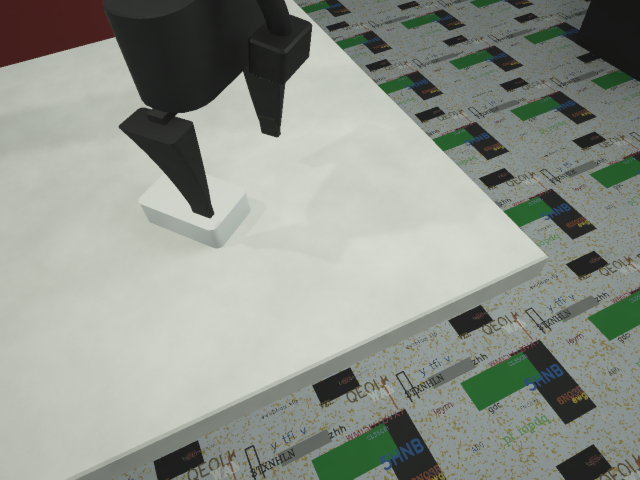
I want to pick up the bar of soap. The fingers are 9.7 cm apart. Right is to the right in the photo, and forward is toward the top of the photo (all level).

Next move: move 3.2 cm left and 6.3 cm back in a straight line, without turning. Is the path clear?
Yes
